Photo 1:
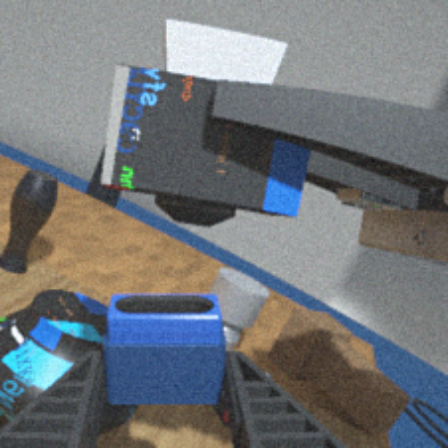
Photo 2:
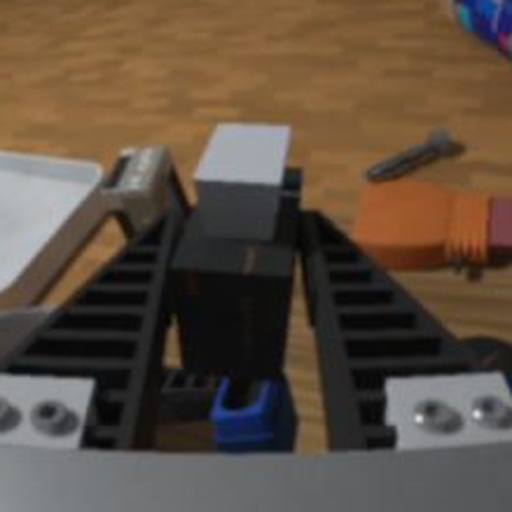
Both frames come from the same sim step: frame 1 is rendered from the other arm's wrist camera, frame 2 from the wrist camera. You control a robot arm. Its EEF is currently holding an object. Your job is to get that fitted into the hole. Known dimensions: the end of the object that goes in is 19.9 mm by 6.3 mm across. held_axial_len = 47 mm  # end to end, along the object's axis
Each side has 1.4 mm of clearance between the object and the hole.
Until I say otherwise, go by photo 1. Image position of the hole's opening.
(164, 304)
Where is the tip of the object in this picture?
(192, 224)
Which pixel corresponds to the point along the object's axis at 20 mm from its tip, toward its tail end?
(205, 144)
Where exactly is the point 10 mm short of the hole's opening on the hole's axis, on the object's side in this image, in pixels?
(164, 266)
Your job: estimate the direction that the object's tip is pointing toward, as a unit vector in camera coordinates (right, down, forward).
[-0.16, 0.96, 0.23]
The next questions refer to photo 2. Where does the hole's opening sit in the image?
(245, 383)
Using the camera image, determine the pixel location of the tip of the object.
(245, 333)
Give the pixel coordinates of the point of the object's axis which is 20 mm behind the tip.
(245, 264)
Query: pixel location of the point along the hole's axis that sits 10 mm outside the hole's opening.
(235, 352)
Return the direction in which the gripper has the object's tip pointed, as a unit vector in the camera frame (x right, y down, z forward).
[0.01, 0.87, 0.49]
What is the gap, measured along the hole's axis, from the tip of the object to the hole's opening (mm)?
18
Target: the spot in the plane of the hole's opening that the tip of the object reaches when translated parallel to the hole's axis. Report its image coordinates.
(263, 395)
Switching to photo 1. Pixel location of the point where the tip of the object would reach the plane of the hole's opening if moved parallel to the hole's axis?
(190, 294)
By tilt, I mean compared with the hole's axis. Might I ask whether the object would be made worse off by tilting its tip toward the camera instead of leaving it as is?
Yes
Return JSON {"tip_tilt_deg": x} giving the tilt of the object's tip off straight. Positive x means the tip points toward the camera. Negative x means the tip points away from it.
{"tip_tilt_deg": 17}
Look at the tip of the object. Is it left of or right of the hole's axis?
right
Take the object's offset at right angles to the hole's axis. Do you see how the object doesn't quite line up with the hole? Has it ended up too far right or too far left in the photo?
It's ended up too far right.
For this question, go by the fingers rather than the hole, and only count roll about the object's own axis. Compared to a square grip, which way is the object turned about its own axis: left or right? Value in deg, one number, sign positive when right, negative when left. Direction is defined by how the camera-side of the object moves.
-8
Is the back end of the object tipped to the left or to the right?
right
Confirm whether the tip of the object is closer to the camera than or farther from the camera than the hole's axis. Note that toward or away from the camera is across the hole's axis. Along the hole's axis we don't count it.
farther
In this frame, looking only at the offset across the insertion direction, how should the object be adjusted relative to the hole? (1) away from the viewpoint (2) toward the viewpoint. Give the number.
2
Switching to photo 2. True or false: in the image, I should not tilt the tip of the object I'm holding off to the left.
True
